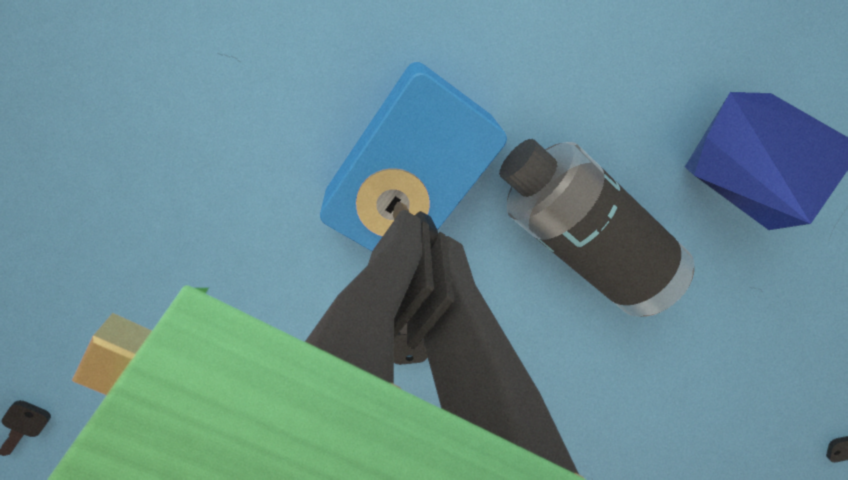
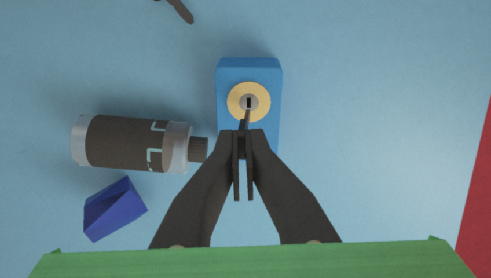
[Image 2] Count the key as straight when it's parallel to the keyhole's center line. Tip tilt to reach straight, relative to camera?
4° away from the camera.
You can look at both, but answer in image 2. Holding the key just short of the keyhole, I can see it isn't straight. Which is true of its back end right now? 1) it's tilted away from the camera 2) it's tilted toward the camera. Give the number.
1
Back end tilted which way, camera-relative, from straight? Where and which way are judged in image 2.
Away from the camera.
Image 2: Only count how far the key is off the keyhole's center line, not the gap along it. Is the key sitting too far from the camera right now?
Yes
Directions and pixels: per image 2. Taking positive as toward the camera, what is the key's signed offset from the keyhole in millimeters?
-3.3 mm
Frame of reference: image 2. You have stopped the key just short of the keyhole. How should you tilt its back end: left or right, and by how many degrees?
Right, 5°
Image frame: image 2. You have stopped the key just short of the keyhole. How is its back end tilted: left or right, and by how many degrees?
Left, 5°
